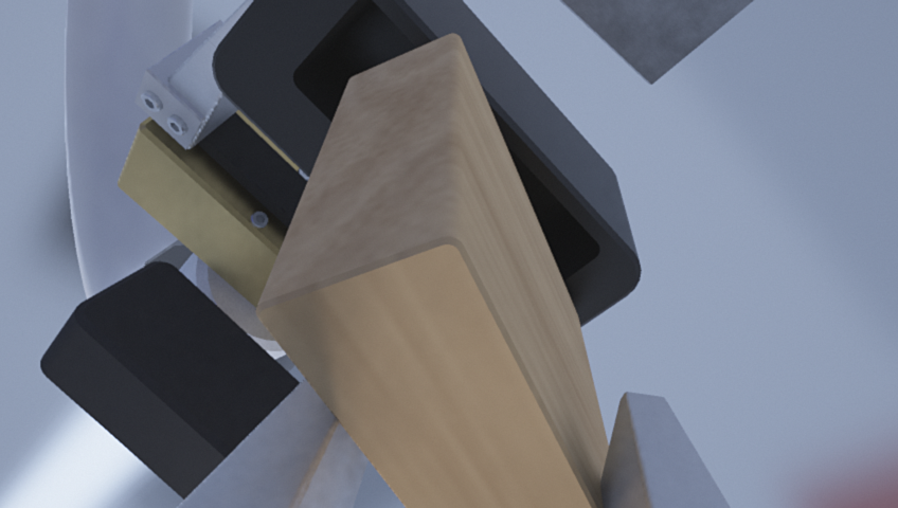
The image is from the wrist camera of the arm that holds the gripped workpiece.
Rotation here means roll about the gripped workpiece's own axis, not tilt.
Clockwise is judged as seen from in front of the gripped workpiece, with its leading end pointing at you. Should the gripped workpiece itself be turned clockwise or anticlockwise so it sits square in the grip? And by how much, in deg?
27° anticlockwise
